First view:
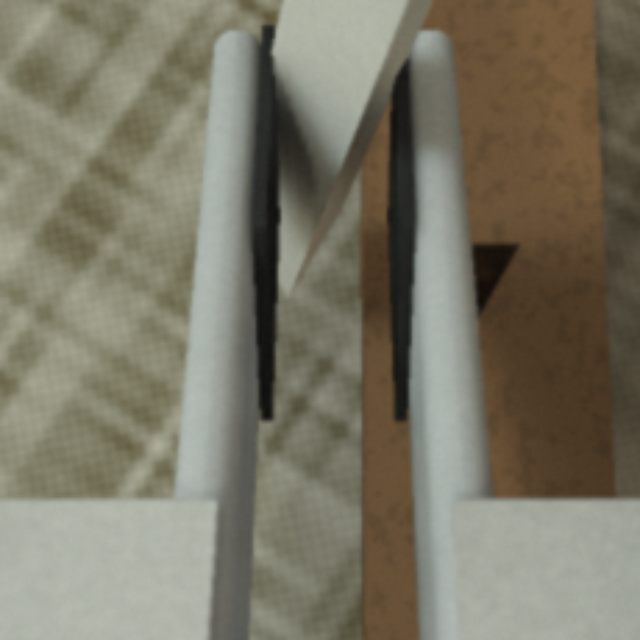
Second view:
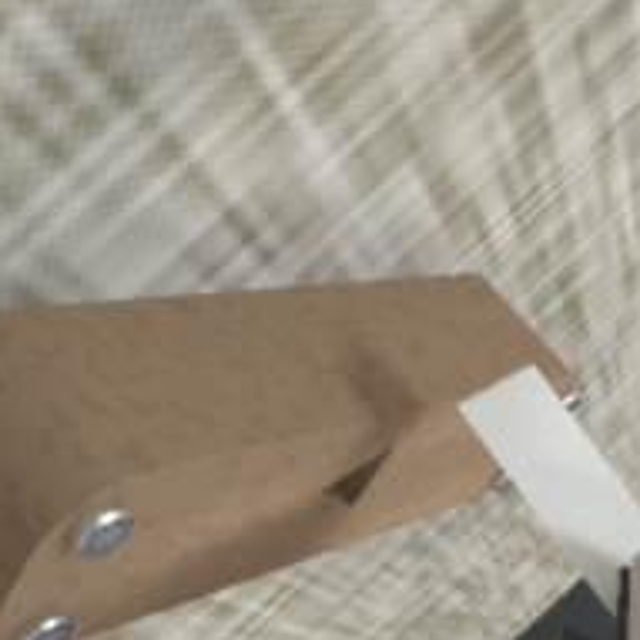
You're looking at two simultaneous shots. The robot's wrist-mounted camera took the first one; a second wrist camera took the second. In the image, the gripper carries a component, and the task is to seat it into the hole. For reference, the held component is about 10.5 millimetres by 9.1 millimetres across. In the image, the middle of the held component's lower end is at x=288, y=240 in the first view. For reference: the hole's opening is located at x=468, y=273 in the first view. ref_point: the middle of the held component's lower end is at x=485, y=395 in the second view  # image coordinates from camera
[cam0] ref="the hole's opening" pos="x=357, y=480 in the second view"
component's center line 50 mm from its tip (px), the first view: x=351, y=60
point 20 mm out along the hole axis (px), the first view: x=485, y=220
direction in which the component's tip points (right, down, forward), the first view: [-0.12, 0.28, 0.95]
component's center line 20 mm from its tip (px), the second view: x=598, y=545
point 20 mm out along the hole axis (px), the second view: x=475, y=610
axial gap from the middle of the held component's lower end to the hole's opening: 5.4 mm
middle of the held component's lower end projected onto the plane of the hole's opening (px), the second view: x=451, y=358
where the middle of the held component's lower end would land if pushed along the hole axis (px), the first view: x=289, y=253
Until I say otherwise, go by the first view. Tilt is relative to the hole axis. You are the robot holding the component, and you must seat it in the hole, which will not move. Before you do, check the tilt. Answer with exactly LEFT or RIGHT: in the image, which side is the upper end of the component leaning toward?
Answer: RIGHT
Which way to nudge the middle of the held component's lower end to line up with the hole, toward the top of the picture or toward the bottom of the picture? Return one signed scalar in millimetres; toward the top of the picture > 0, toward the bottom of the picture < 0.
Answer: -2.0
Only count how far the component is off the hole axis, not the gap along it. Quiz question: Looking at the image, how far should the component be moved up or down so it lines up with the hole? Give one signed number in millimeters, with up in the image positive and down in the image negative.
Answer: -2.0 mm
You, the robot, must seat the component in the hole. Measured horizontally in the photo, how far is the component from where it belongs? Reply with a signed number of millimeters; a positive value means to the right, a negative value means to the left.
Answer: -18.5 mm
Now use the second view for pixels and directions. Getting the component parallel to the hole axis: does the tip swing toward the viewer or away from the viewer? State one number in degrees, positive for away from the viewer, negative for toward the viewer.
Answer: 4
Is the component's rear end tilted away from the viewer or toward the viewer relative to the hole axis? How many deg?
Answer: away, 4°
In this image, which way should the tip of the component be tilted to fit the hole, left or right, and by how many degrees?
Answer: Left, 6 degrees
